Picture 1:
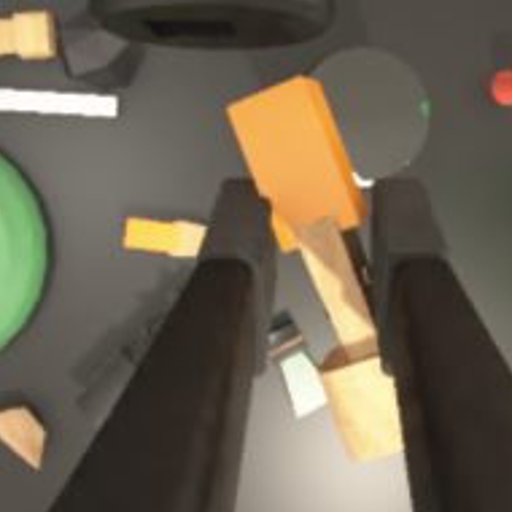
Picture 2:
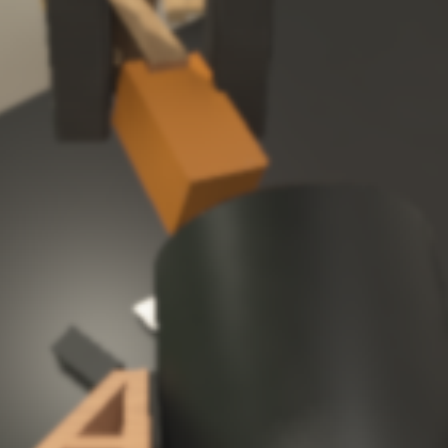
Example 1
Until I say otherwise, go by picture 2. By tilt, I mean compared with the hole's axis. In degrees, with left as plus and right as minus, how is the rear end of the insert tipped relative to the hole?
+20.9°

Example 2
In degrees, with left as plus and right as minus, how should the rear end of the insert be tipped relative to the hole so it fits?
-20.9°

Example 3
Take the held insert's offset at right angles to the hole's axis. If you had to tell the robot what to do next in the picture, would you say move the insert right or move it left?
I'd say move it right.

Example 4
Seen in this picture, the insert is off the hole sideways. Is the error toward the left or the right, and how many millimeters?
Toward the left, 13 mm

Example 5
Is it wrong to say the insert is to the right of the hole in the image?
Yes
